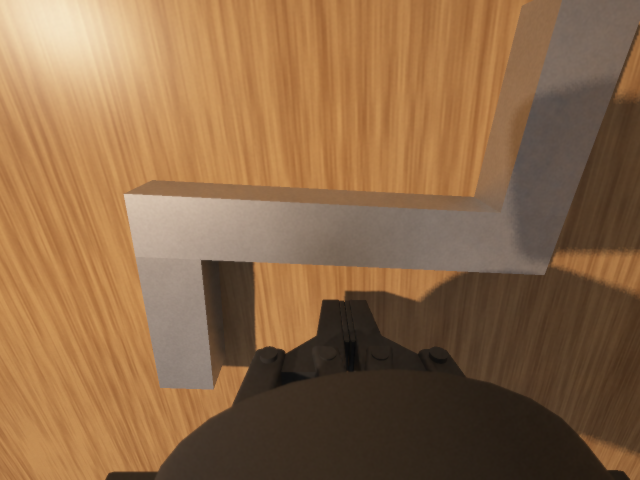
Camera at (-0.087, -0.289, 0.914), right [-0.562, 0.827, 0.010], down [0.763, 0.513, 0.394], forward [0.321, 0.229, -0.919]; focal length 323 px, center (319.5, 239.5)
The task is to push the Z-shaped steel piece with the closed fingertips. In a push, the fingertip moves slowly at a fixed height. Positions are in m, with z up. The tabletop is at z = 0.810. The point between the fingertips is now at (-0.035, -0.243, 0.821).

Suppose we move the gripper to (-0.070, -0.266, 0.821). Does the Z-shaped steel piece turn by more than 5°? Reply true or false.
false
